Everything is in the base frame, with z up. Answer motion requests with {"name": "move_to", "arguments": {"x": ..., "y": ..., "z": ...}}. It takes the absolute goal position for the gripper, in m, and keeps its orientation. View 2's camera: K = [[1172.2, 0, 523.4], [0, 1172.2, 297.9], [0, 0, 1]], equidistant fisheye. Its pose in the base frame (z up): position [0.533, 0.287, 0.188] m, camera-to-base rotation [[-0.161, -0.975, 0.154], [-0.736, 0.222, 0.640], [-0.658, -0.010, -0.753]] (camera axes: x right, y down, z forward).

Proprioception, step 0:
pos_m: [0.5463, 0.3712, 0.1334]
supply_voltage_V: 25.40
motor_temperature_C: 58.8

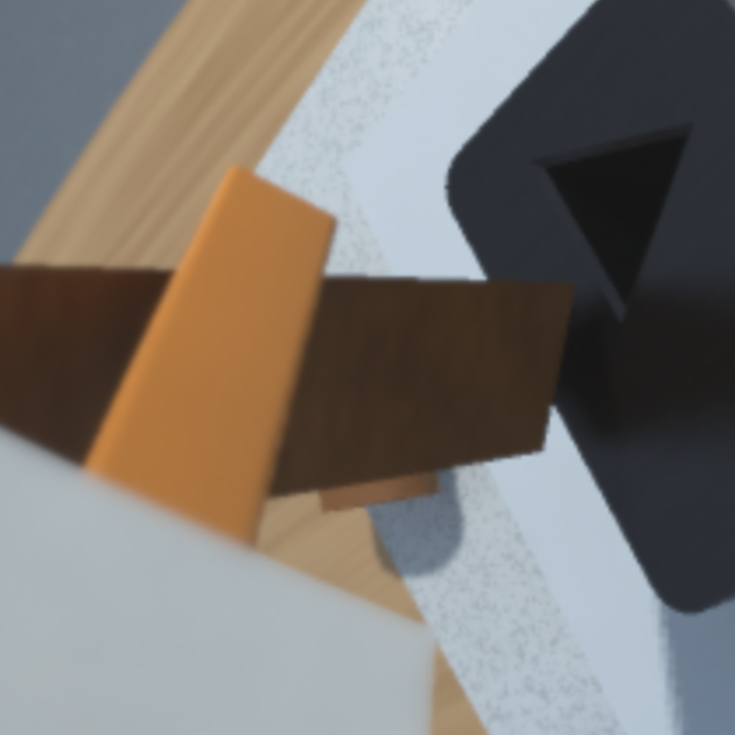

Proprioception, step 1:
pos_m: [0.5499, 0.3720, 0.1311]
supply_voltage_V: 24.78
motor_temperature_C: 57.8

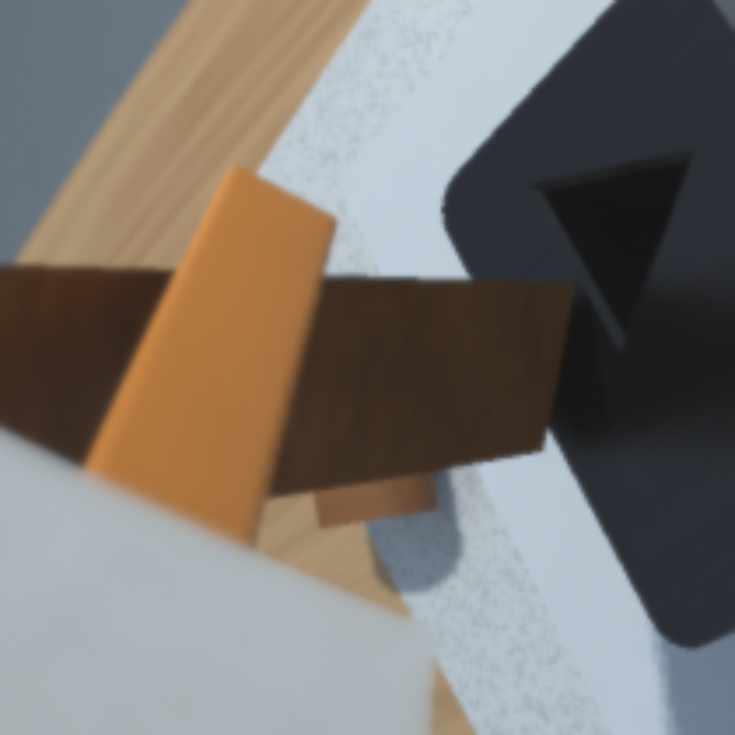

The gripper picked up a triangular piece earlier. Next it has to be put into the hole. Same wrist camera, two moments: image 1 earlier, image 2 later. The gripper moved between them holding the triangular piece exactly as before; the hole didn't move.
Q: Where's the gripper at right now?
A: [0.5499, 0.3720, 0.1311]
